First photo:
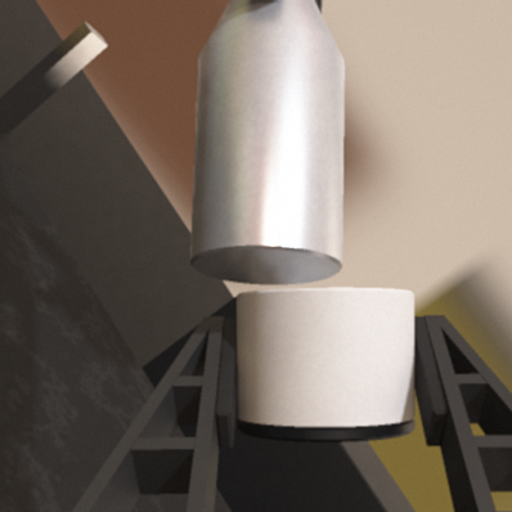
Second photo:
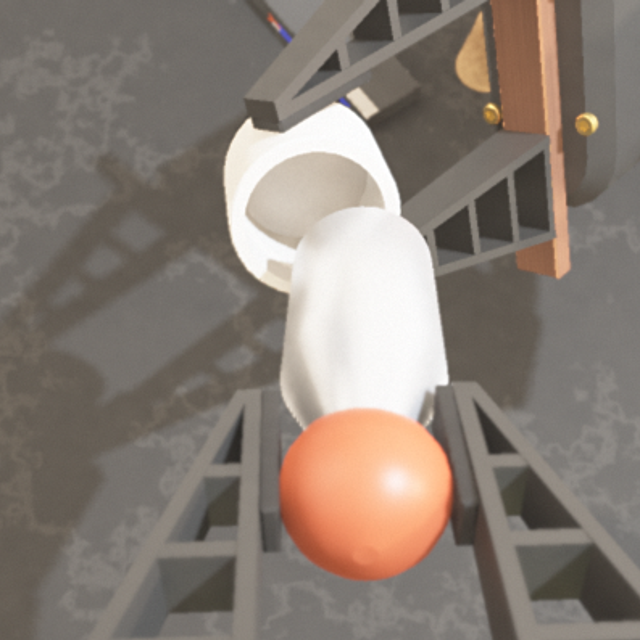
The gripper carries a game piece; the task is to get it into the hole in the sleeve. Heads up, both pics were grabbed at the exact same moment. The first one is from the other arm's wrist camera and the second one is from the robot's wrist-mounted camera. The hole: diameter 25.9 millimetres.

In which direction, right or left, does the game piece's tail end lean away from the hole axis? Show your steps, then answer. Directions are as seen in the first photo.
Leading end at (266, 268)
30 mm back along its center line: (270, 99)
If it were straight, that would be at (264, 88)
The difference has a component of 4.7 px right
At about 5.89 px/mm, that's 4.7 / 5.89 = 0.8 mm
Its tail end leans asin(0.8 / 30) = 2° that way, so its leading end points left
So: Right
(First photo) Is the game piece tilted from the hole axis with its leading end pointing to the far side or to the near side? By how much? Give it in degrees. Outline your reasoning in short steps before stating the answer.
Leading end at (266, 268)
30 mm back along its center line: (270, 99)
If it were straight, that would be at (264, 88)
The difference has a component of 9.0 px to the far side
At about 1.98 px/mm, that's 9.0 / 1.98 = 4.5 mm
Its tail end leans asin(4.5 / 30) = 9° that way, so its leading end points to the near side
So: Near side, 9 degrees
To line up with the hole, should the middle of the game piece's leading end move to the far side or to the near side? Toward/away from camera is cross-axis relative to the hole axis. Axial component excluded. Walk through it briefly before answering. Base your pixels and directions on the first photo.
The first photo: leading end at (266, 268), hole at (324, 293)
The second photo: leading end at (361, 270), hole at (315, 221)
Let g be the gap along the axis, d the offset away from the first photo's camera, and s the offset to the right in the first photo
s ≈ -9.9 mm
In the first photo it looks 4.2 mm out along the axis: 1.0 g - 0.06 d = 4.2
In the second photo it looks 5.8 mm across the axis (right is positive): -1.0 d + 0.05 s = 5.8
Solving: g = 3.8 mm, d = -6.3 mm
So: Far side
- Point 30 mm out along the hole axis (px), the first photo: (323, 121)
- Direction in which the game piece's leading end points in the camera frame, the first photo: [-0.02, 0.99, -0.13]
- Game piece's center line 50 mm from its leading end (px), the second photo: (364, 440)
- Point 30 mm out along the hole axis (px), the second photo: (338, 304)
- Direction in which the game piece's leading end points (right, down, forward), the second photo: [0.05, -0.62, 0.78]
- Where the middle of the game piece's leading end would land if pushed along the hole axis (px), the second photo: (358, 260)
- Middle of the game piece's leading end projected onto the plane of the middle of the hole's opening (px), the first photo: (266, 291)
